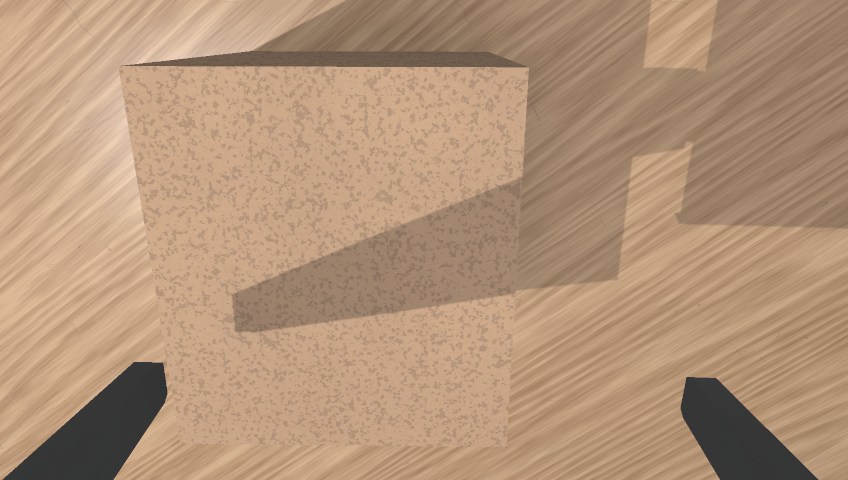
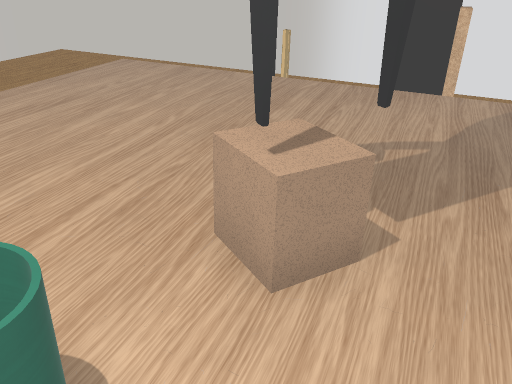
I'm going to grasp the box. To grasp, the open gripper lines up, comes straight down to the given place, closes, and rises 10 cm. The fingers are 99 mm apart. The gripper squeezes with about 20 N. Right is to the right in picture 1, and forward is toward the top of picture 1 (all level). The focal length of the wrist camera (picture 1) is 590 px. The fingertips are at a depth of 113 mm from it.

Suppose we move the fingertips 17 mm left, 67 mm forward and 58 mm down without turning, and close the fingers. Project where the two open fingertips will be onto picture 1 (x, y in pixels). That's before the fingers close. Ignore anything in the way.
(156, 12) and (557, 21)

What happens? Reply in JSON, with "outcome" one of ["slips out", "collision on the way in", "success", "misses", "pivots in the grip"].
{"outcome": "misses"}

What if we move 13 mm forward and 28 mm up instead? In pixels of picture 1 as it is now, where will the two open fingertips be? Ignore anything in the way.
(68, 408) and (776, 428)

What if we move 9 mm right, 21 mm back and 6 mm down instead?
(232, 446) and (699, 459)
